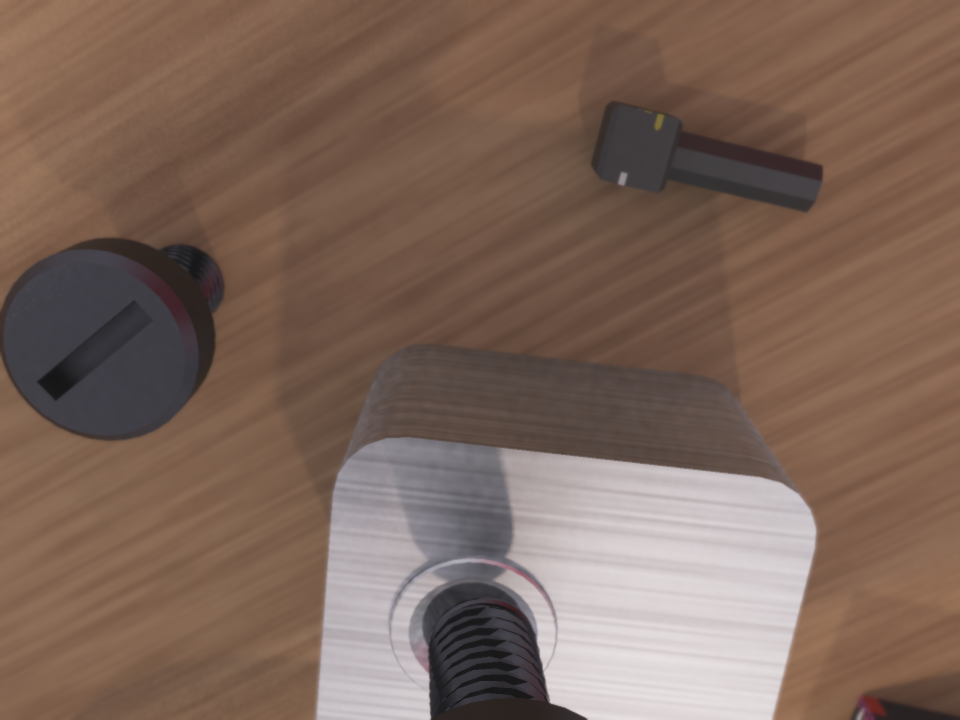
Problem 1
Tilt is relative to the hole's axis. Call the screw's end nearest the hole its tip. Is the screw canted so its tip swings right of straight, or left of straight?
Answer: Left

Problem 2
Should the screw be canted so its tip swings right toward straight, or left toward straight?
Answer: Right

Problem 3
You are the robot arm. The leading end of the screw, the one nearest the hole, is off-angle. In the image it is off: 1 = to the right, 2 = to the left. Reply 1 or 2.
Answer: 2

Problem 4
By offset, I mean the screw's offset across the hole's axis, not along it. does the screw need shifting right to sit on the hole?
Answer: no

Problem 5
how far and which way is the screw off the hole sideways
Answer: 1 mm right

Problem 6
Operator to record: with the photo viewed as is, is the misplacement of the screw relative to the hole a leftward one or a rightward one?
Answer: Rightward

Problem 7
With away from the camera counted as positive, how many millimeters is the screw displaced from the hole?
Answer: -6 mm

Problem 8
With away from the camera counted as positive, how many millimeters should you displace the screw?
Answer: 6 mm

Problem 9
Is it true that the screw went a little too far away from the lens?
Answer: No
